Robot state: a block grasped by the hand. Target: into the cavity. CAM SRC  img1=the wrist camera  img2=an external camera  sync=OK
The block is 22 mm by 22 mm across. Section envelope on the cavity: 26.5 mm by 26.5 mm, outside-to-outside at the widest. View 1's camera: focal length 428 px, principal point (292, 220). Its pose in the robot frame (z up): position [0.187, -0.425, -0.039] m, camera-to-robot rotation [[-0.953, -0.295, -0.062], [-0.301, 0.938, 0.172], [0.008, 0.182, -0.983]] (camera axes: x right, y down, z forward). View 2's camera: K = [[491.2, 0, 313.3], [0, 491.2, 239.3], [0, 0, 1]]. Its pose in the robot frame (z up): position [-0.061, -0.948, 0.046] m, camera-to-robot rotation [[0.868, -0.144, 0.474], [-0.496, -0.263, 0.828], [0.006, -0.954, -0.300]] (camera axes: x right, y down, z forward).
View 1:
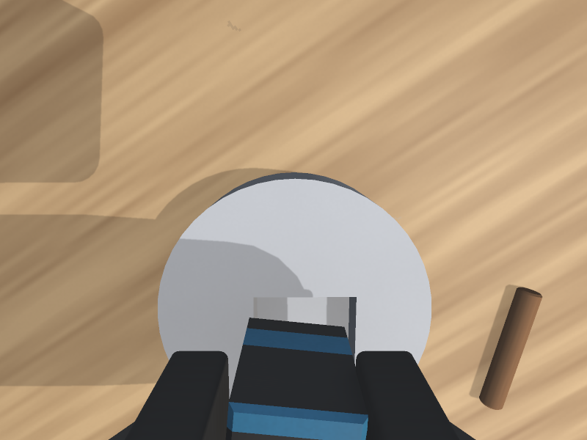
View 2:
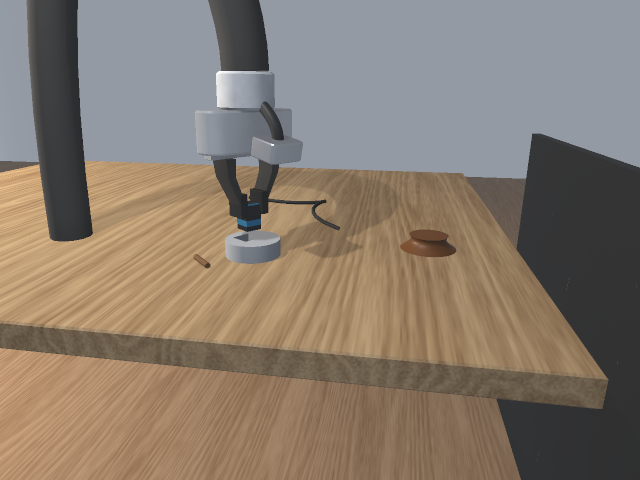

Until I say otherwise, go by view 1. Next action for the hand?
Roll the block 6° counterclockwise, as seen from its tail end. Move the block 3.4 mm right. Then guide it straight in.
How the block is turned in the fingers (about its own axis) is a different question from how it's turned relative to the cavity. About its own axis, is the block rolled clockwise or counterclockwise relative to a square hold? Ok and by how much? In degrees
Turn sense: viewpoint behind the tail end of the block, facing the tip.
clockwise, 6°
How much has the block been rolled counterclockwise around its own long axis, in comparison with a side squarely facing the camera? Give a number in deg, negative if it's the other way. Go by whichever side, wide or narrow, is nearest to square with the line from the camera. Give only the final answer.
-6
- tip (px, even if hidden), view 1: (292, 363)
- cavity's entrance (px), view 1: (304, 345)
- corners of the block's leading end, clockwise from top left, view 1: (253, 320), (339, 328), (329, 405), (246, 398)
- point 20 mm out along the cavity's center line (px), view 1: (308, 388)
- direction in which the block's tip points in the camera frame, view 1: [0.00, -0.18, 0.98]
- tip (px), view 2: (249, 228)
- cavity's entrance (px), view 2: (247, 237)
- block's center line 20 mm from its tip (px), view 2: (248, 214)
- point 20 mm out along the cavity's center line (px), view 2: (246, 222)
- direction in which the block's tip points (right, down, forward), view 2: [-0.01, 0.96, 0.29]
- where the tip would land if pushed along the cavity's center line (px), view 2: (249, 237)
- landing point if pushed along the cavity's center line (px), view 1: (291, 342)
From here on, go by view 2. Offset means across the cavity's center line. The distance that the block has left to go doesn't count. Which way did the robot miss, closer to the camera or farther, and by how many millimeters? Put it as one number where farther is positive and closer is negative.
+1.5 mm
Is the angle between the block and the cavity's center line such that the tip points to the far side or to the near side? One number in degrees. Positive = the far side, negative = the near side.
0
